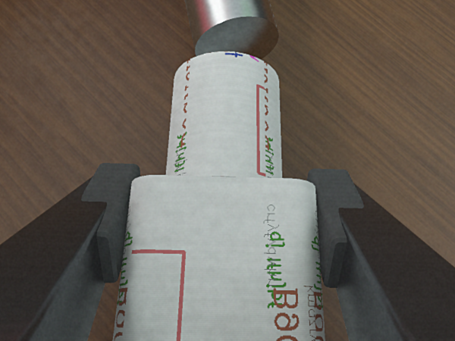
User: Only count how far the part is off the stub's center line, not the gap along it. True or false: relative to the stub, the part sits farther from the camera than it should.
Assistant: True
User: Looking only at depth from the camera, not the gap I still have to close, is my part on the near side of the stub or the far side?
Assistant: It's on the far side.
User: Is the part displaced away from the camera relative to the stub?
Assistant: Yes
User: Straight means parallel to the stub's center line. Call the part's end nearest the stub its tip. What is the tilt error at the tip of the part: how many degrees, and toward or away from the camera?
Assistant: 5° away from the camera
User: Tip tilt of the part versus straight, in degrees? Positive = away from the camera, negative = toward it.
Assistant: +5°
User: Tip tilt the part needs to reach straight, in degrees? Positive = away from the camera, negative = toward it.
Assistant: -5°
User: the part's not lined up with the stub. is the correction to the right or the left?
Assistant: to the right
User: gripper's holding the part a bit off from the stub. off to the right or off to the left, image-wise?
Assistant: to the left
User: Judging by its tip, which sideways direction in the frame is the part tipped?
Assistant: Right
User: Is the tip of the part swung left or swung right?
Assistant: It's swung right.
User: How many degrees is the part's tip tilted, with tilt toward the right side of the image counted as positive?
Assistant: 12°
